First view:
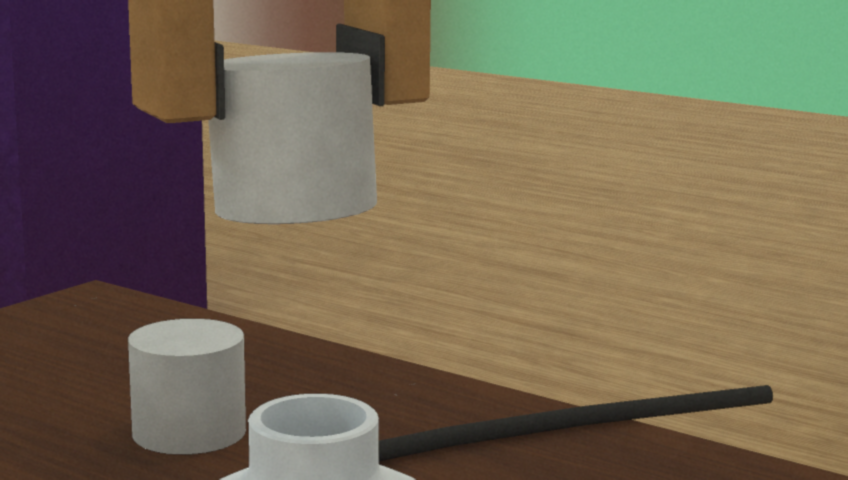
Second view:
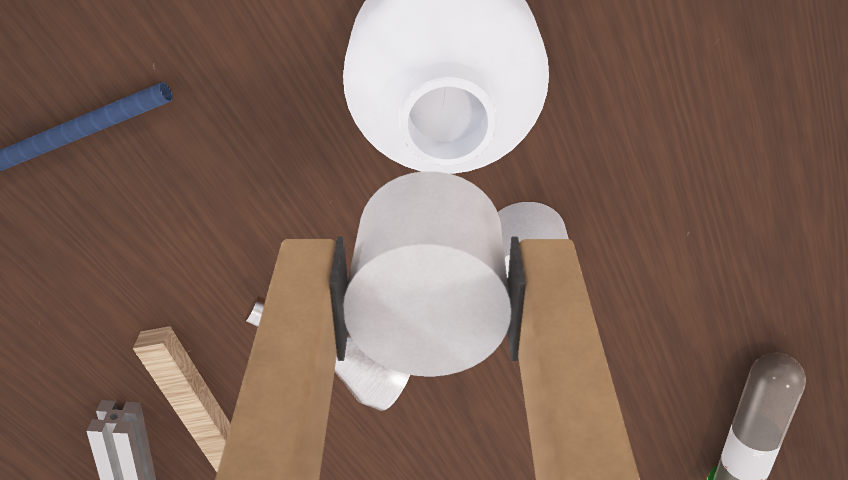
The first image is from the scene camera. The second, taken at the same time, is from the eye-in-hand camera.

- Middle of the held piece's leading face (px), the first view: [296, 207]
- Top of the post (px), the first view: [313, 416]
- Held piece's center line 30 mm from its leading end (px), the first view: [287, 69]
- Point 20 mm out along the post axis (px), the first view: [312, 333]
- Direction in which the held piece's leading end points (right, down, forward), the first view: [0.04, 0.97, 0.22]
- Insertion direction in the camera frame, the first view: [-0.01, 0.96, 0.26]
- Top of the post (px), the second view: [447, 124]
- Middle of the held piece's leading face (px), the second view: [430, 234]
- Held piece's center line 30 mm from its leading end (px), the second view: [427, 309]
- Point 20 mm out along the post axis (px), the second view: [449, 157]
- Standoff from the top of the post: 51 mm
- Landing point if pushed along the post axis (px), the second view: [429, 136]
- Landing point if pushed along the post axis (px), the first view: [299, 426]

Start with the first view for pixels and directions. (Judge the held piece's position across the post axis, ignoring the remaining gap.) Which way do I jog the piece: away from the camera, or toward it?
away

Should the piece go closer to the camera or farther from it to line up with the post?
Farther

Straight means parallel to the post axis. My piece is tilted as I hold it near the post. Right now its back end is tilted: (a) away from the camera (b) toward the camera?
a

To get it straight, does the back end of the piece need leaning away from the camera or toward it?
Toward the camera
